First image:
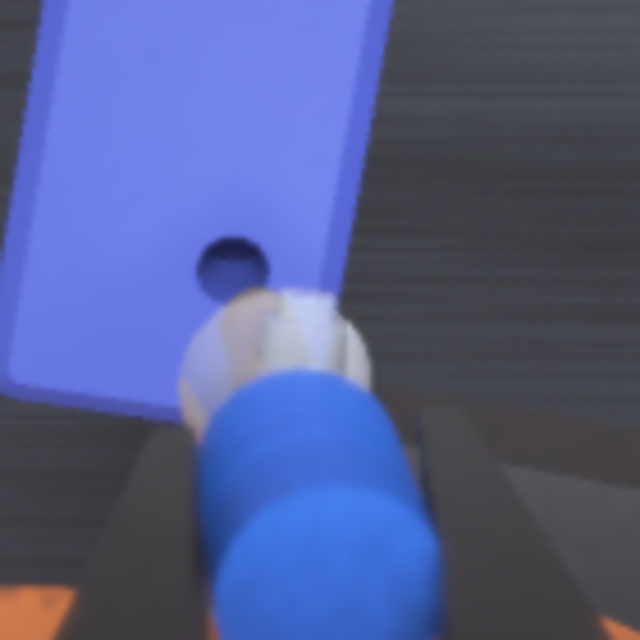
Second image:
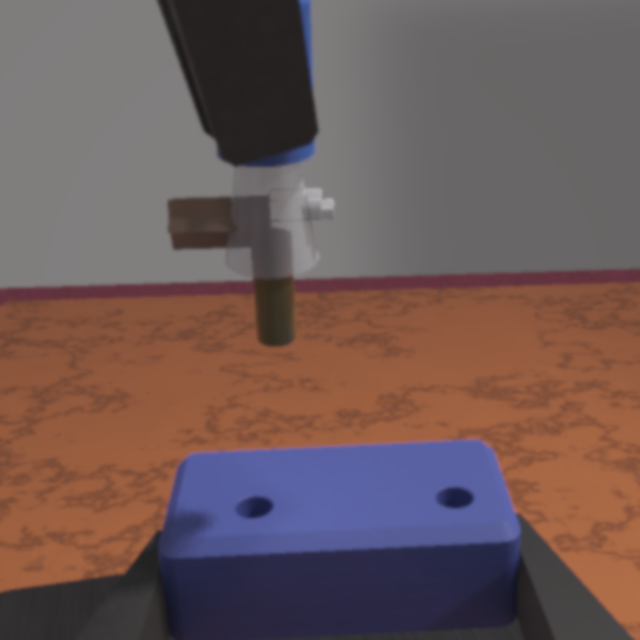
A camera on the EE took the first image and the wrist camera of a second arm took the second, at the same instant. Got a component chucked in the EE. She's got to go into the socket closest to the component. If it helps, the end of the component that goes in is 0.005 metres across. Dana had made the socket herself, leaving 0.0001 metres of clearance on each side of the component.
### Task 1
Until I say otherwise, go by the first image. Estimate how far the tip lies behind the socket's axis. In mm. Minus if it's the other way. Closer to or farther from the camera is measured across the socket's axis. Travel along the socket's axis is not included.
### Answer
-4.6
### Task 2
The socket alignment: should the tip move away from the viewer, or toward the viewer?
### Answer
Away
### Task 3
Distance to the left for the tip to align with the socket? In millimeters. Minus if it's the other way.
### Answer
+1.8
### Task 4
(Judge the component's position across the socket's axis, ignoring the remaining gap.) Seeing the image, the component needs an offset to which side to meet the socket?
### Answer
The left
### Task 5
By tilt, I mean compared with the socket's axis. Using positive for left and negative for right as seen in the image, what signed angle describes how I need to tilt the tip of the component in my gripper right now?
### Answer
-4°
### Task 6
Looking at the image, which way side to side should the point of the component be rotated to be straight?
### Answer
Right
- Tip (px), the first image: x=259, y=325
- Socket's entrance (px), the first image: x=232, y=272
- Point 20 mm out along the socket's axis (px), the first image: x=231, y=365
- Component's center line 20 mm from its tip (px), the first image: x=290, y=440
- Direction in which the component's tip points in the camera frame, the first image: [-0.14, -0.15, 0.98]
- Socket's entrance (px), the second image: x=253, y=506
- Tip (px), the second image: x=276, y=338
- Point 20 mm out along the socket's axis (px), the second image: x=242, y=376
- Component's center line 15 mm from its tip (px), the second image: x=270, y=226
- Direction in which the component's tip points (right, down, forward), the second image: [0.01, 0.89, 0.46]
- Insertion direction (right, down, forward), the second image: [0.03, 0.92, 0.39]
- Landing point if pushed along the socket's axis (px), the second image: x=288, y=509
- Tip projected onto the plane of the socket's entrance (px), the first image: x=257, y=210
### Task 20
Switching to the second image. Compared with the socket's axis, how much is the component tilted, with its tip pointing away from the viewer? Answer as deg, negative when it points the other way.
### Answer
+4
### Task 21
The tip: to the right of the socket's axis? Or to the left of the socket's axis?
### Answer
Right
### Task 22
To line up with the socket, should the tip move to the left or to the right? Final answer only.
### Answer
Left
